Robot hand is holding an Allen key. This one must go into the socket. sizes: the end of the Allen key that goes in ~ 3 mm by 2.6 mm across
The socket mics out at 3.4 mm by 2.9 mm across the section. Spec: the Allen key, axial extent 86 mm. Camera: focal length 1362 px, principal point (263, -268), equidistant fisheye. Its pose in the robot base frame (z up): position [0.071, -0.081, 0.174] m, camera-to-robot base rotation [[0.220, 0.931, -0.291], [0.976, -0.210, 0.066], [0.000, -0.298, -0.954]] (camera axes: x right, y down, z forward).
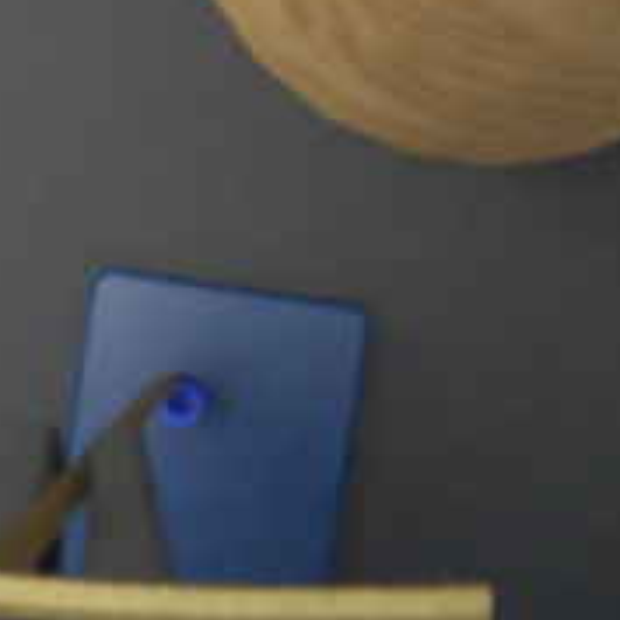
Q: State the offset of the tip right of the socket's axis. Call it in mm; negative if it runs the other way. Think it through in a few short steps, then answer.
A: Tip at (167, 379), socket at (178, 403)
Gap along the axis ≈ 1.4 mm
Pushed straight in, it lands at (168, 378)
Its miss has a component of 10.3 px left
Scale that way ≈ 8.4 px/mm
Offset = 10.3 / 8.4 = 1.2 mm
=> -1.2
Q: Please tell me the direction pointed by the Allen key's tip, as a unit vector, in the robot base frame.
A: [0.02, 0.06, -1.00]
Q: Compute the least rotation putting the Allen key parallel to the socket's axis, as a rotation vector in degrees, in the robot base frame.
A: [-3, 1, 0]
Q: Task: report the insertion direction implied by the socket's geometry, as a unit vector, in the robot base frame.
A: [0.00, 0.00, -1.00]
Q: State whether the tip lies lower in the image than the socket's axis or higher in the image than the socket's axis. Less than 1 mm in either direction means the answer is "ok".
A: Higher
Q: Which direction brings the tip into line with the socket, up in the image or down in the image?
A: Down
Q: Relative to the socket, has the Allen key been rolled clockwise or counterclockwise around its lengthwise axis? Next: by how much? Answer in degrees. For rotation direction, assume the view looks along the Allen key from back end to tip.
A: Can't tell exactly from this view: somewhere between 9° clockwise and 25° counterclockwise. I'd look again from closer, or from another side.
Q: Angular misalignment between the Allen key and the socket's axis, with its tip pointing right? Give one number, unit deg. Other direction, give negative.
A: 4
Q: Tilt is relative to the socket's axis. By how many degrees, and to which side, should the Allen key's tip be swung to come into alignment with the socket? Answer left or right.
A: 4 degrees, left
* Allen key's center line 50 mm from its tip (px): (87, 471)
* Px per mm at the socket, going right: 8.4
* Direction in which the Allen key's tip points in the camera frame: [0.06, 0.31, 0.95]
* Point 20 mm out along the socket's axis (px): (167, 437)
